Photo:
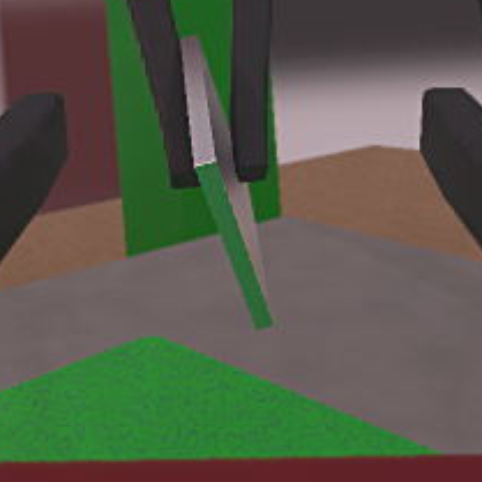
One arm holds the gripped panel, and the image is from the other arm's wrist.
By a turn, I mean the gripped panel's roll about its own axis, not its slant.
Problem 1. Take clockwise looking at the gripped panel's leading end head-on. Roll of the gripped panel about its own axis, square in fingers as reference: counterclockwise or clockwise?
counterclockwise
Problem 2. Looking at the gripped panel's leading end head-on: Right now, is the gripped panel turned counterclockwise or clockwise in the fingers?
counterclockwise
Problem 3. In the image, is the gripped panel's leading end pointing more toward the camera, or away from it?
toward
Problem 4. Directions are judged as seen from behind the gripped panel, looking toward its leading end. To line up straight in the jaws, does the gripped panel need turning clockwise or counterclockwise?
counterclockwise
